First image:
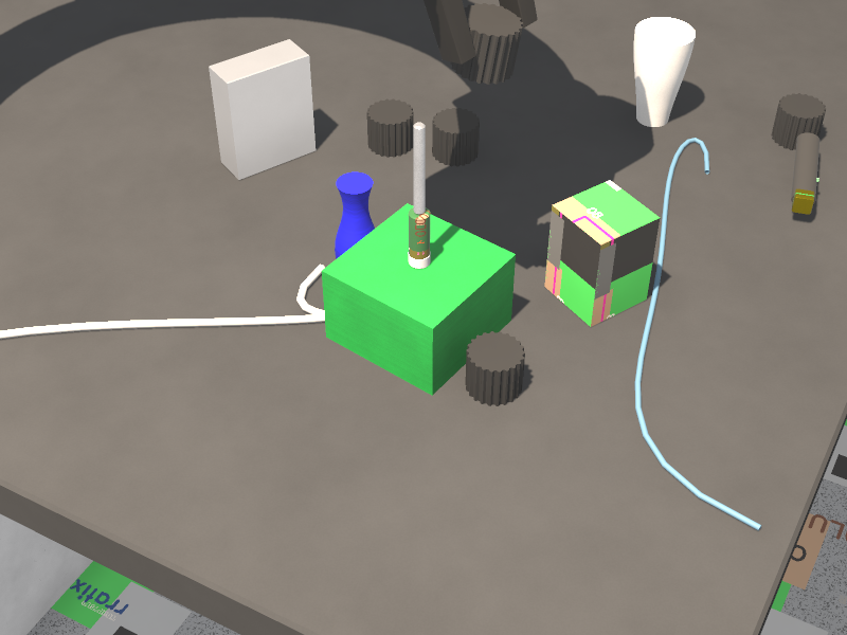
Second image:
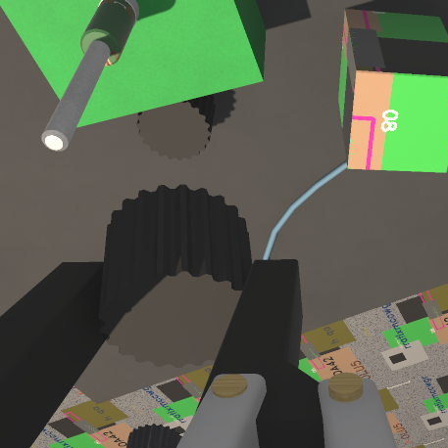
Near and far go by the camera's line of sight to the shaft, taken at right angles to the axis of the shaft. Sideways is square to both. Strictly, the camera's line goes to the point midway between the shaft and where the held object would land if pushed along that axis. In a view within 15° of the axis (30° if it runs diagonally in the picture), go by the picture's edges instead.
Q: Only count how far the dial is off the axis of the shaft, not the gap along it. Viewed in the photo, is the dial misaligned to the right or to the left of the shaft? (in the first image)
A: Right

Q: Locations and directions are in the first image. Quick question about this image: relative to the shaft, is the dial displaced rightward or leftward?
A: It's displaced rightward.

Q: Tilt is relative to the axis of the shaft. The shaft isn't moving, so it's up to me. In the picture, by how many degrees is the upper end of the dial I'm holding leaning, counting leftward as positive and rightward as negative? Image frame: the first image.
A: -8°

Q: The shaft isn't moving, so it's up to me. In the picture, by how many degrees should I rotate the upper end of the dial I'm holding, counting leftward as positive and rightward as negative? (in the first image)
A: 8°

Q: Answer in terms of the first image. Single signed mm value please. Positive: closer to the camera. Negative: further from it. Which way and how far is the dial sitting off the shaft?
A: -11.1

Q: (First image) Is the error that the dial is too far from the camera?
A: Yes
